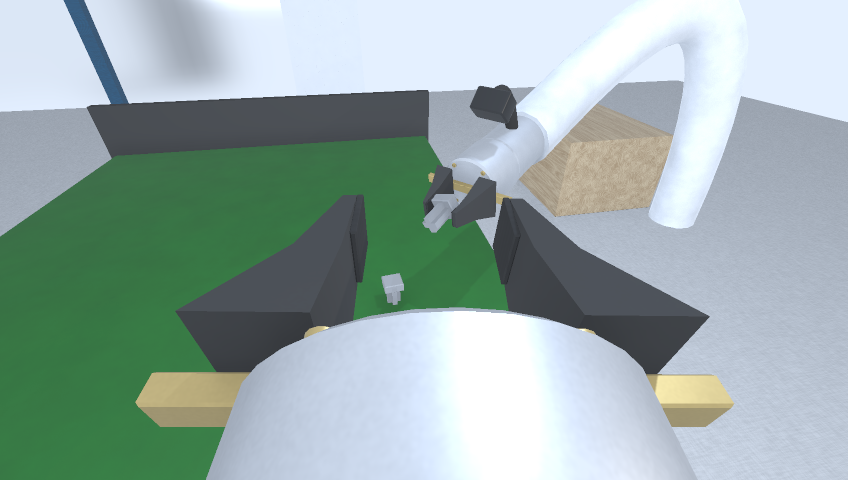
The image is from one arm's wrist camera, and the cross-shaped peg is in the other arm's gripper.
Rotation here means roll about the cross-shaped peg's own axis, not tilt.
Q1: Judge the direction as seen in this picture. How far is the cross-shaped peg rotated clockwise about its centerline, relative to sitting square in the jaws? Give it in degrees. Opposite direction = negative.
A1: -20

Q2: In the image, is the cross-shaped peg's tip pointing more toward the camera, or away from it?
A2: Toward

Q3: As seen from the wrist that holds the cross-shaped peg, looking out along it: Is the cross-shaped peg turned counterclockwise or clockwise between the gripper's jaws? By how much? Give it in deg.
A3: Clockwise, 20 degrees
